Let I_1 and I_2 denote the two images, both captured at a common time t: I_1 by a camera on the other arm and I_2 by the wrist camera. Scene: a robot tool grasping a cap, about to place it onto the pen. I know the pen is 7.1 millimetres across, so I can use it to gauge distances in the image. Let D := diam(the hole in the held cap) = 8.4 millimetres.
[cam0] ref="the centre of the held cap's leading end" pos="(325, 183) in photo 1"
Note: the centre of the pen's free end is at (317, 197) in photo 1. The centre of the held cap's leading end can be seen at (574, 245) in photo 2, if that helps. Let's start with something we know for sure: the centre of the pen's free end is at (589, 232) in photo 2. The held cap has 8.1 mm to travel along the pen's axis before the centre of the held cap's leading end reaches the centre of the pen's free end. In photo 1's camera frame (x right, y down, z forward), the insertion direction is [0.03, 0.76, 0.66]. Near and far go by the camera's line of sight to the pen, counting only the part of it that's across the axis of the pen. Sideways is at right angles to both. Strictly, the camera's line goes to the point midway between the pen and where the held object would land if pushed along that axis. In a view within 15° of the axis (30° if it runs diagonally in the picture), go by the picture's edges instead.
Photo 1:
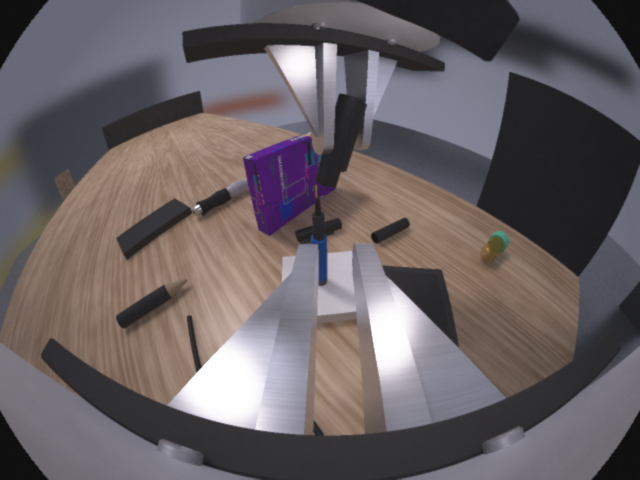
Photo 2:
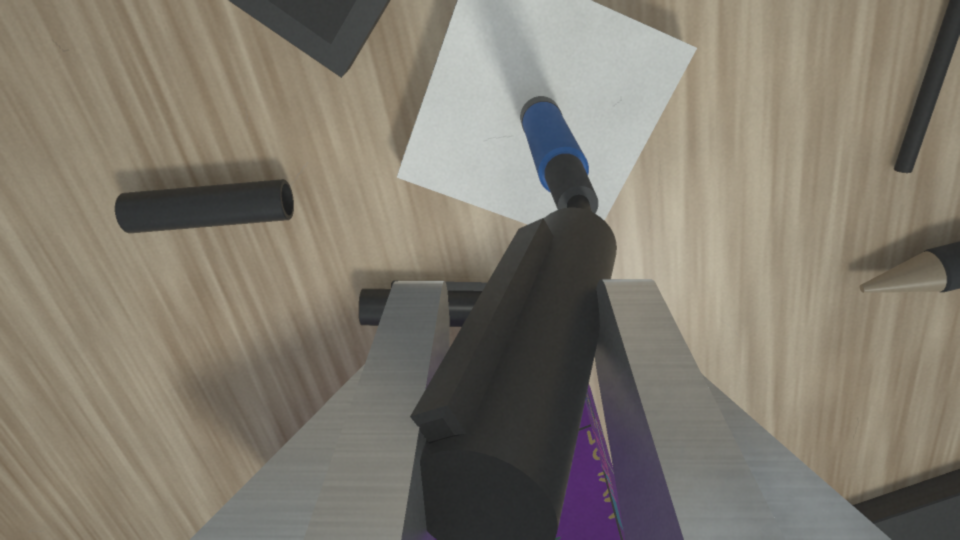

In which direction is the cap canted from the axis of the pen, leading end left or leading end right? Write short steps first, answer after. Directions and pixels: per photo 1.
Leading end at (325, 183)
30 mm back along its center line: (343, 122)
If it were straight, that would be at (324, 121)
The difference has a component of 19.2 px right
At about 2.34 px/mm, that's 19.2 / 2.34 = 8.2 mm
Its back end leans asin(8.2 / 30) = 16° that way, so its leading end points left
Final answer: left

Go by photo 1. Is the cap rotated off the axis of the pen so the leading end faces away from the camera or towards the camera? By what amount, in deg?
towards, 8°
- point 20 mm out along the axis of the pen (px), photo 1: (316, 160)
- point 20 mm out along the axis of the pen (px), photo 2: (622, 309)
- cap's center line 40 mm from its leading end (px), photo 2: (488, 484)
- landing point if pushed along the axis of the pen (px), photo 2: (565, 219)
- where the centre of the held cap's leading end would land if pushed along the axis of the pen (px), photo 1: (326, 197)

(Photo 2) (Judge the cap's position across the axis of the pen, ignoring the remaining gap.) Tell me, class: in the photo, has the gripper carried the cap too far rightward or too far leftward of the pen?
It has carried it too far leftward.

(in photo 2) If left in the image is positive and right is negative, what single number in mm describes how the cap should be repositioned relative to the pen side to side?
-2.5 mm
